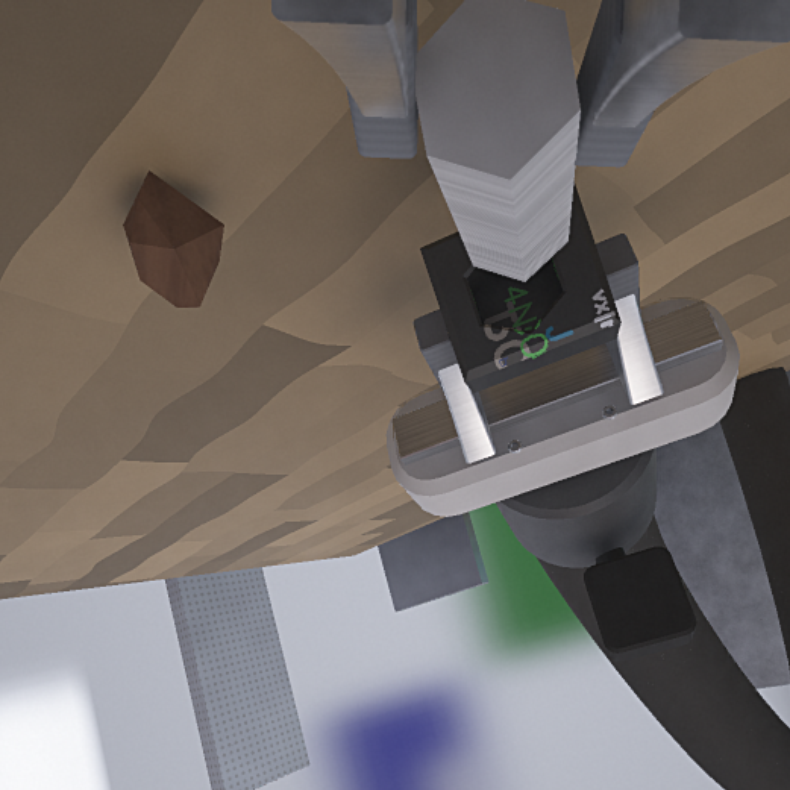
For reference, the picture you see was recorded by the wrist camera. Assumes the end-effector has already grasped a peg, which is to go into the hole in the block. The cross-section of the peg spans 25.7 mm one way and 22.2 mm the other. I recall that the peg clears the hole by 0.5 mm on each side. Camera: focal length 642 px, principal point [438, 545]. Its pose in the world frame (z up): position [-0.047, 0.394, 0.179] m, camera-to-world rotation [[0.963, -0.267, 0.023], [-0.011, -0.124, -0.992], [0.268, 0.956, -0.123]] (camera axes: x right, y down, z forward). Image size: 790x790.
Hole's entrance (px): [514, 283]
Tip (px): [515, 225]
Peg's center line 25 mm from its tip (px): [508, 181]
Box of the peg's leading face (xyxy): [464, 169, 567, 279]
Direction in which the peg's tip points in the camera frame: [0.17, -0.15, 0.97]
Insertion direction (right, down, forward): [0.20, -0.06, 0.98]
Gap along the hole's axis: 2.72 cm
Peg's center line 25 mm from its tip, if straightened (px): [504, 169]
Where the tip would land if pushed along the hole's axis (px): [523, 267]
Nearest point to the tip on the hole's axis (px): [504, 243]

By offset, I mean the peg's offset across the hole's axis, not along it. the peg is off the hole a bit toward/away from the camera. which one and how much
away, 3.3 mm

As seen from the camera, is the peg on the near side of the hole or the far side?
far

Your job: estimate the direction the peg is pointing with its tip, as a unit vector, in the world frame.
[0.22, -0.95, -0.22]

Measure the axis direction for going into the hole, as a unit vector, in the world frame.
[0.23, -0.97, -0.12]

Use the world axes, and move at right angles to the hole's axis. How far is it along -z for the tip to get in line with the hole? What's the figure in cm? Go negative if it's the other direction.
-0.30

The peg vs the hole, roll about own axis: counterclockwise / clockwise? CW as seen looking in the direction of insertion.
Clockwise

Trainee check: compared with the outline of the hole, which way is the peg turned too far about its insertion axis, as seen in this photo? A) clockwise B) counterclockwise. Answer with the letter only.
A

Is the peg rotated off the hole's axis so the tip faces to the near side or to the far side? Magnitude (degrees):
Far side, 5.6°

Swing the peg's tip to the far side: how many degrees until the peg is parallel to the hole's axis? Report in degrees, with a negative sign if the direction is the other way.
-5.6

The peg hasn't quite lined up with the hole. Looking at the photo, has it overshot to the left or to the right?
It has overshot to the right.

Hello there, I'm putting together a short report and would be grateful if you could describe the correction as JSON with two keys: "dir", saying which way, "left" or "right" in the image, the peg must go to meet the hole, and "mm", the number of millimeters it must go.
{"dir": "left", "mm": 3.3}
